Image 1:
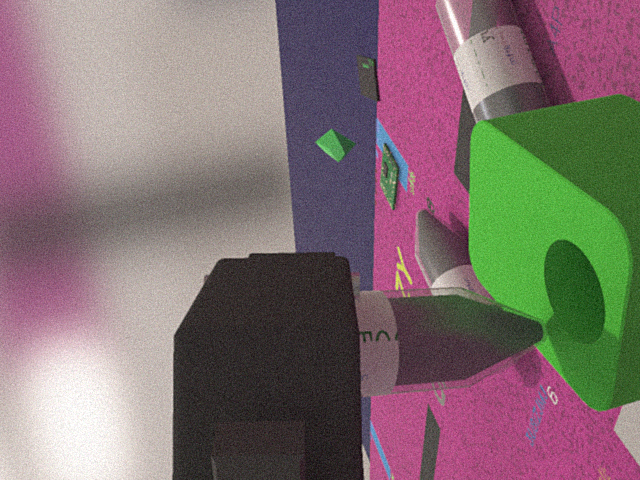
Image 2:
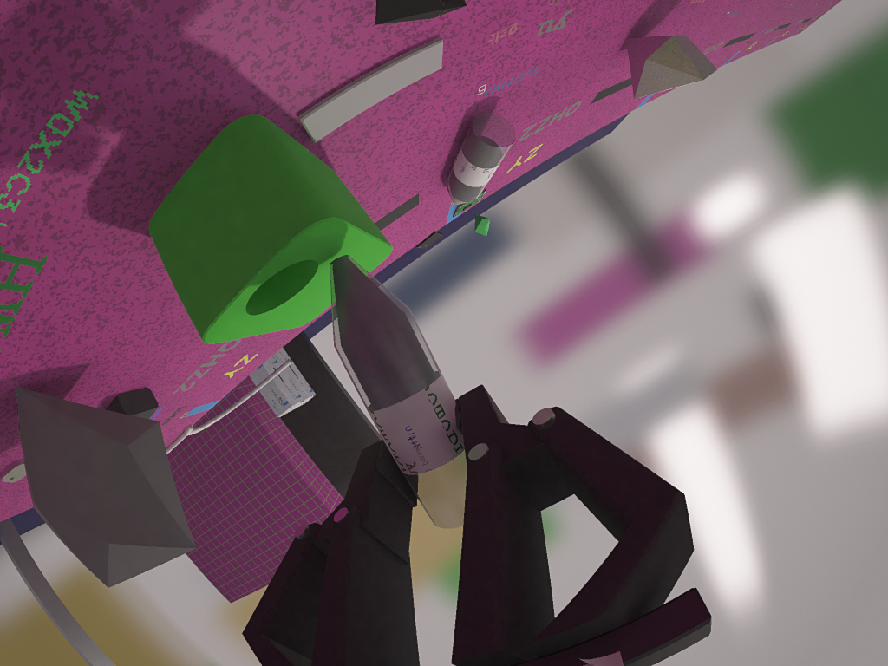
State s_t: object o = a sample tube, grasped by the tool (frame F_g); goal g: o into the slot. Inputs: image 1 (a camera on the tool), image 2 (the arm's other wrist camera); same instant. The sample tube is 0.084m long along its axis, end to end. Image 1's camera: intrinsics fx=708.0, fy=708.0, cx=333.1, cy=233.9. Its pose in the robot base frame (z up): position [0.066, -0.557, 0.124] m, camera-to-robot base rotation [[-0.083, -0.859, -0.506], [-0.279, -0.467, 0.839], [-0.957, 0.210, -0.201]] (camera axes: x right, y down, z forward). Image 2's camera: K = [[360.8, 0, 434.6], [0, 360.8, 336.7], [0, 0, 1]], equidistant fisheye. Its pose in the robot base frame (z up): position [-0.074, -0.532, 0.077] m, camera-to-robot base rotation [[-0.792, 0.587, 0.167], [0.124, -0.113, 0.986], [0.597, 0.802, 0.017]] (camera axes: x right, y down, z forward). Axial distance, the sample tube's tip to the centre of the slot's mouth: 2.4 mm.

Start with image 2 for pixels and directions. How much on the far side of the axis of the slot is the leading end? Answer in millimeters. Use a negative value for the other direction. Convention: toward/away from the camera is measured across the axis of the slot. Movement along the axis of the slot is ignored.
1.7
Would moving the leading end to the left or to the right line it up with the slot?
Left
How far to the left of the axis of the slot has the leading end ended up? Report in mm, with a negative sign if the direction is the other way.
-18.0
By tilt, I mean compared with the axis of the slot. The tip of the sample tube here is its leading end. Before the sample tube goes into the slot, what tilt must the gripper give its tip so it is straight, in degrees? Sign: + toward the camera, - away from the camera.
-6°
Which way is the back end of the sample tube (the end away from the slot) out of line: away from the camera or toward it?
Away from the camera
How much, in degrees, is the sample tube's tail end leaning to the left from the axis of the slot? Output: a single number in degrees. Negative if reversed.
10
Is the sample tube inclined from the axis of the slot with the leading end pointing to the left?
No
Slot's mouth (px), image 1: (572, 291)
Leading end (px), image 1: (540, 331)
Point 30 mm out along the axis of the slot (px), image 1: (451, 322)
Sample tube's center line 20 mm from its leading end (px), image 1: (467, 336)
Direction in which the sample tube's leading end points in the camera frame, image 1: [0.96, -0.03, 0.26]
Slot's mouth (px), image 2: (282, 288)
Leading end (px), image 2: (339, 259)
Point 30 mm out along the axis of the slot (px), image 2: (343, 375)
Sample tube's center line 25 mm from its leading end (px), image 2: (377, 337)
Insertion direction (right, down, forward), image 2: [-0.60, -0.80, -0.02]
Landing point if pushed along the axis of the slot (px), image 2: (334, 253)
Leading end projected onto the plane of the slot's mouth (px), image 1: (549, 328)
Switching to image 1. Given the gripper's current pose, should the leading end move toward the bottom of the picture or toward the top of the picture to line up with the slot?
Up
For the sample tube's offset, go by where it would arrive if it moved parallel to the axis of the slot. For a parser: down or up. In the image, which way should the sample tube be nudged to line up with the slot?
up
